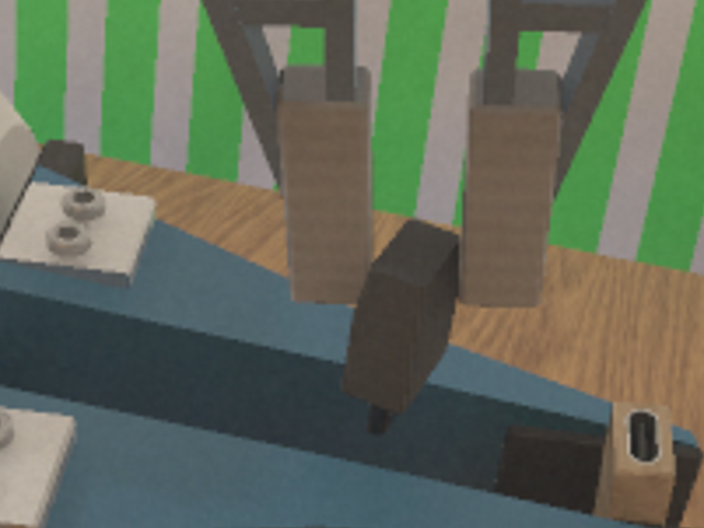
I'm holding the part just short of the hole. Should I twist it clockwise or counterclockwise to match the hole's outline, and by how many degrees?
Counterclockwise, 18 degrees.
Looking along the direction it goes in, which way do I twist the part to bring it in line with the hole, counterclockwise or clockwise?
Twist it 18° counterclockwise.
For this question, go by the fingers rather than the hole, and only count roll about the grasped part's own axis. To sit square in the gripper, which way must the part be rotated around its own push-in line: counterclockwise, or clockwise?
It must be rotated counterclockwise, by 22 degrees.
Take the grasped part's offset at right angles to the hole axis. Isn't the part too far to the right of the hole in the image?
No
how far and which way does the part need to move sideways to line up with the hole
30.9 mm right
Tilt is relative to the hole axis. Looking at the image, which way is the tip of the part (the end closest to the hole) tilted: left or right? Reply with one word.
left
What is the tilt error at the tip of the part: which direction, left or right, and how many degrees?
Left, 7°
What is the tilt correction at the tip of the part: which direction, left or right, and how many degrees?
Right, 7°
